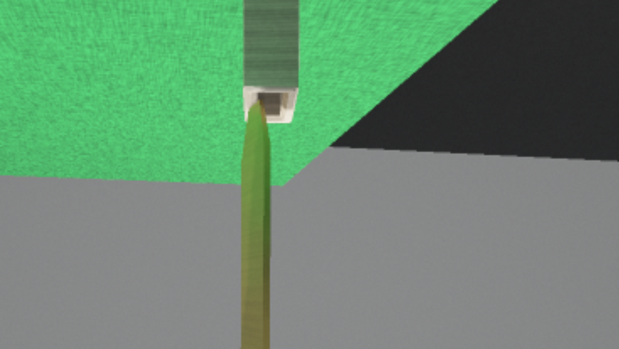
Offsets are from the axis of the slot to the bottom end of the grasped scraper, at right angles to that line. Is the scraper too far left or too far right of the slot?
left
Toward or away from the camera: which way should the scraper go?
Away from the camera
